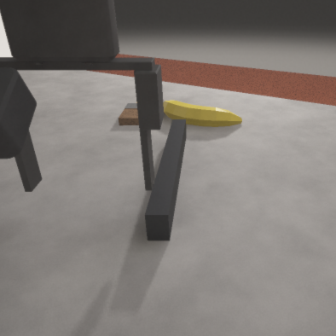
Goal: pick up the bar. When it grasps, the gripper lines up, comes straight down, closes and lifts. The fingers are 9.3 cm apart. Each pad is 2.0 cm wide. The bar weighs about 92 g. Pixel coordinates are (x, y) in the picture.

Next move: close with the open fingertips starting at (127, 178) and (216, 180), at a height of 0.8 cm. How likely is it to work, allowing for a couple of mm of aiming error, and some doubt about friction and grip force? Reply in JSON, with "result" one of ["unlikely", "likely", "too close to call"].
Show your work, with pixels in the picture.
Way in: clear.
The fingers overlap it by 1.8 cm from their tips.
Width at the pads: 1.8 cm
Once gripped, the pads press on it head-on.
Weight: about 92 g
Center of mass: (171, 164), 2.3 cm horizontally from the middle of where it's gripped
The pads can hold that.
Answer: {"result": "likely"}
